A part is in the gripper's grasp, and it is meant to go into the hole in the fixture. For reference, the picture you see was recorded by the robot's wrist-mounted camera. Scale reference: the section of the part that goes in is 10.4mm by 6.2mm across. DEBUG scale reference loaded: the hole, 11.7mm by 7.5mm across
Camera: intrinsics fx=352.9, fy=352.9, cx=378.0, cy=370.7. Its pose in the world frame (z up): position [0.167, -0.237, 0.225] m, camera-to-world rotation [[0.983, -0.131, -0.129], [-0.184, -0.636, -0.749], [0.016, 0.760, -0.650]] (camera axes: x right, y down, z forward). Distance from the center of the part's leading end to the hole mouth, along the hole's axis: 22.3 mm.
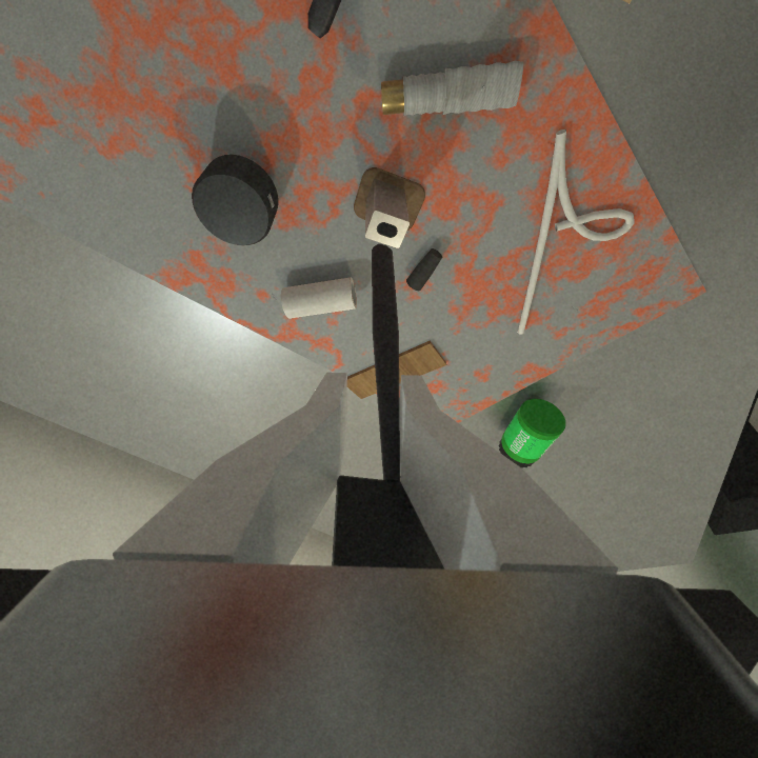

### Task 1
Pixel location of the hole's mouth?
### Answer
[387, 230]
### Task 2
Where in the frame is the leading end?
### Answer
[382, 247]
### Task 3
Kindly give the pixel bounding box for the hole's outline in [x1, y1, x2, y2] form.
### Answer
[376, 222, 397, 237]
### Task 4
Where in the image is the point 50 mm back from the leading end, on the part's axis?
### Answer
[384, 313]
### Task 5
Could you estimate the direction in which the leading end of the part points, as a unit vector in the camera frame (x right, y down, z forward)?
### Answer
[-0.02, -0.76, 0.65]
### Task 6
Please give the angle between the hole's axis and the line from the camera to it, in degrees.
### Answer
28°
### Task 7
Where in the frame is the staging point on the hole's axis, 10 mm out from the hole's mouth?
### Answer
[387, 239]
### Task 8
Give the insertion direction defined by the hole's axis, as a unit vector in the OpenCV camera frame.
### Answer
[-0.02, -0.76, 0.65]
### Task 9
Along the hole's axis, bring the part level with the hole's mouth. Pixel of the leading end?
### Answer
[381, 225]
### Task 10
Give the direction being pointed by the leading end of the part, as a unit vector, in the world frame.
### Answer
[0.00, 0.00, -1.00]
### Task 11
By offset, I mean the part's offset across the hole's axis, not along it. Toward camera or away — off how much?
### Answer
2.8 mm toward the camera.
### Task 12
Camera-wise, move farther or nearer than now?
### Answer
Farther
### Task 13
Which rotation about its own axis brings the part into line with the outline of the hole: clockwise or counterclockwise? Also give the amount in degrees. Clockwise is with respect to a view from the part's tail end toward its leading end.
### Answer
Clockwise, 3°
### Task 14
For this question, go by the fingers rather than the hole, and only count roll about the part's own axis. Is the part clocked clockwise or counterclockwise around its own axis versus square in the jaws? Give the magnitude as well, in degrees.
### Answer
Clockwise, 15°
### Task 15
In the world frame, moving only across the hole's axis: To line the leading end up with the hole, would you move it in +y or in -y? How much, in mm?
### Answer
-y, 3.1 mm
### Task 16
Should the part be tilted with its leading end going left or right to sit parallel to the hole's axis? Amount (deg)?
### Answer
0°
